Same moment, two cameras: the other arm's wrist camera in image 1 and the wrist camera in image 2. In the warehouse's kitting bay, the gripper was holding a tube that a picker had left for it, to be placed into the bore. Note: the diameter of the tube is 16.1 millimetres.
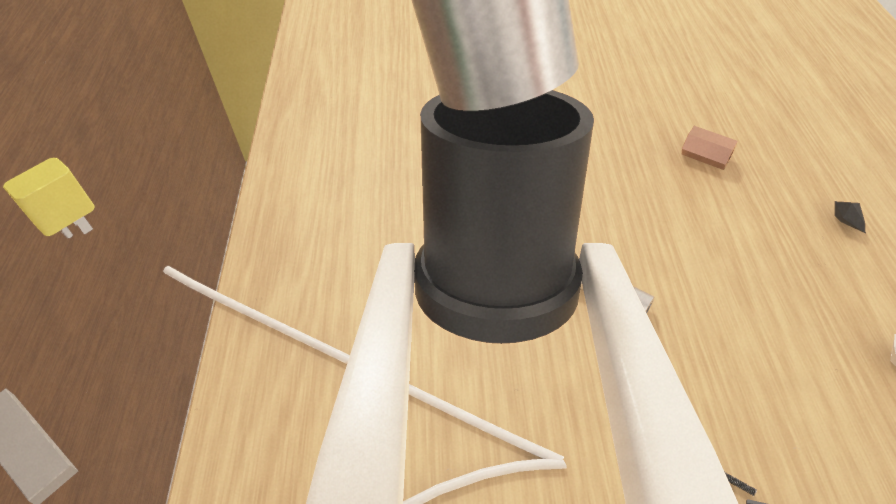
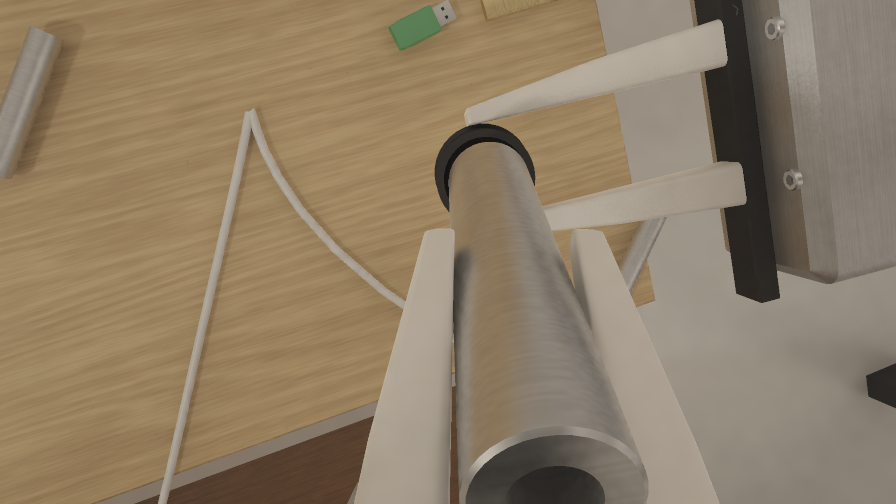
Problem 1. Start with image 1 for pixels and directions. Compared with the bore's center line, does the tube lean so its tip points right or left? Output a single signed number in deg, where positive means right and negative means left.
16
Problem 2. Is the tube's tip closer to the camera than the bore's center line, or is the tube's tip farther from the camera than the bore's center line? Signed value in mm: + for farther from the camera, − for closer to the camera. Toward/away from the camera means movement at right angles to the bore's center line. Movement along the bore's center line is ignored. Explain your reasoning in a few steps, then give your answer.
Tip at [508, 79], bore at [506, 113]
Gap along the axis ≈ 4.4 mm
Pushed straight in, it lands at [505, 115]
Its miss has a component of 1.4 px closer to the camera
Scale that way ≈ 3.29 px/mm
Offset = 1.4 / 3.29 = 0.4 mm
So: -0.4
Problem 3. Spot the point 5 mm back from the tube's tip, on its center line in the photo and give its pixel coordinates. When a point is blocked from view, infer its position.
[498, 35]
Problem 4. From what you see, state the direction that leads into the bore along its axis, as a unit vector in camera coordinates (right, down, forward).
[0.00, 0.81, 0.58]
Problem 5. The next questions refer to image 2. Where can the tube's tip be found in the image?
[488, 180]
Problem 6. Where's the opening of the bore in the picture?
[485, 179]
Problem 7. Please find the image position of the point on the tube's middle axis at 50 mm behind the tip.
[515, 314]
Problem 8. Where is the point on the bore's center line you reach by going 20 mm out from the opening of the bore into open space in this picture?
[489, 187]
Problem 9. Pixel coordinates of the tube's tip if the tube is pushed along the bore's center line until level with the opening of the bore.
[487, 179]
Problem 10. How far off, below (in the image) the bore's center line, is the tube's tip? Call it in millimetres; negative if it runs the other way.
0.0
